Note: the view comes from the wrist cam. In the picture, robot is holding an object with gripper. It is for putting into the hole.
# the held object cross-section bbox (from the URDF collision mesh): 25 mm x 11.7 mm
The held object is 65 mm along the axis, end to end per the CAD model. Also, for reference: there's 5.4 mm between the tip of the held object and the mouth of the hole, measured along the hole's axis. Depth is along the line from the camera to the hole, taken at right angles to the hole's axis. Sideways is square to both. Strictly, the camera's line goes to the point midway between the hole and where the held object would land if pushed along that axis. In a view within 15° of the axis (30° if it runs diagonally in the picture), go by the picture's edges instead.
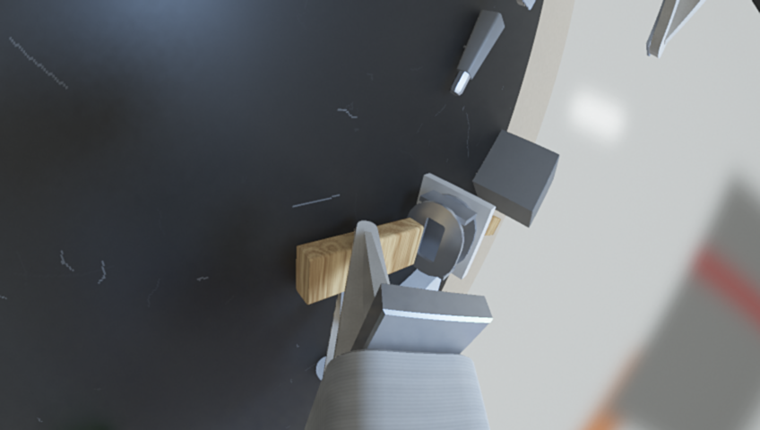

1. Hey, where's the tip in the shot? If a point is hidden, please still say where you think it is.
[410, 241]
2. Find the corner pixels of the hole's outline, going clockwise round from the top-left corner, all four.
[427, 216], [445, 227], [432, 264], [416, 253]
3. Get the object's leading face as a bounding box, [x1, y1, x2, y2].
[398, 216, 424, 265]
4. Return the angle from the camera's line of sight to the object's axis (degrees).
46°
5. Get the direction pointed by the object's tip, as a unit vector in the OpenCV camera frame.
[0.75, -0.16, 0.64]
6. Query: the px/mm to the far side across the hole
1.4
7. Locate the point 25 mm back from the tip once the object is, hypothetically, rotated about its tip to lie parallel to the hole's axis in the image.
[380, 259]
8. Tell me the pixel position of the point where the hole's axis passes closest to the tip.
[424, 244]
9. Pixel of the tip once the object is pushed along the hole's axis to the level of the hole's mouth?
[416, 238]
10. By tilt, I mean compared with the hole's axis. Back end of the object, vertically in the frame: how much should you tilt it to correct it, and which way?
9°, down
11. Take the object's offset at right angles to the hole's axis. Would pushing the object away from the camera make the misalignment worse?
Yes
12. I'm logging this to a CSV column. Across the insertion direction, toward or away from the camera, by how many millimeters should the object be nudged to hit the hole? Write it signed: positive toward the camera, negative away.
7.3
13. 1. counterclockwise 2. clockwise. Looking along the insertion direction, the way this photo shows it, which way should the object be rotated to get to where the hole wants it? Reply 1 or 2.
2
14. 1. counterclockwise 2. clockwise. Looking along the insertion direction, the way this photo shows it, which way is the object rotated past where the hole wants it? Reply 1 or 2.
1
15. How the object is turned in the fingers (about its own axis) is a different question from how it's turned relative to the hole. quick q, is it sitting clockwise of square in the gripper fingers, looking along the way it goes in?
no
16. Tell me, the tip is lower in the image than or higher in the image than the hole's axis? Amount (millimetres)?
Higher, 5.4 mm
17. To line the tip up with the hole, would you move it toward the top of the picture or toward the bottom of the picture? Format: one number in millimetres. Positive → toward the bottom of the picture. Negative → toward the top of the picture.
5.4
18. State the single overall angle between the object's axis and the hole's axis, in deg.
9°
